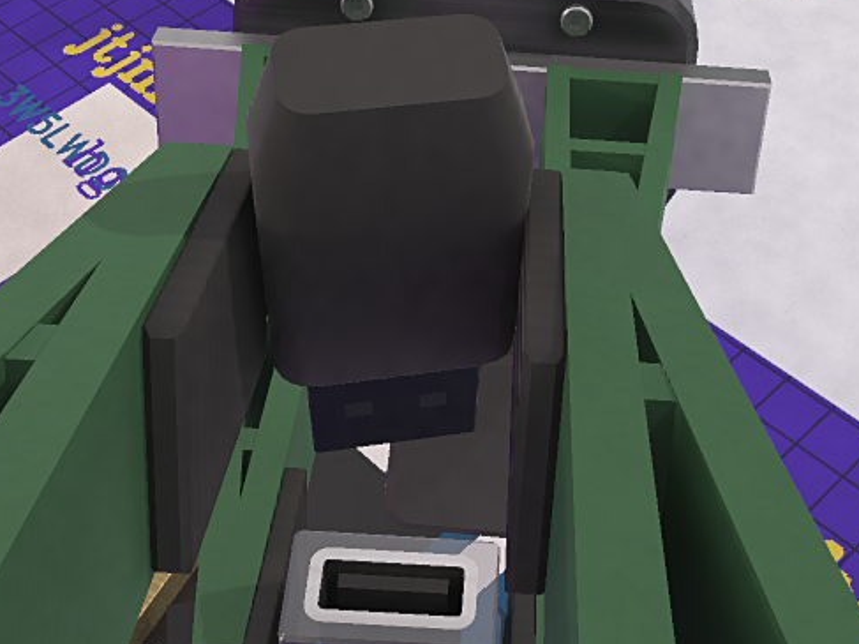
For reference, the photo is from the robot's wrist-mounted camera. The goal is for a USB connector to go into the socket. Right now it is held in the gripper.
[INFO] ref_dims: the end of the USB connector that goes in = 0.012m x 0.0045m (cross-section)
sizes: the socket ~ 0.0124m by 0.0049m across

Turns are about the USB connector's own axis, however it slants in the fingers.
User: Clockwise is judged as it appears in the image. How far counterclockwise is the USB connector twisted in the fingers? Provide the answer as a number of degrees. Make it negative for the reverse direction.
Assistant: +13.3
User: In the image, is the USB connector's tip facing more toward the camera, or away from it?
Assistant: away
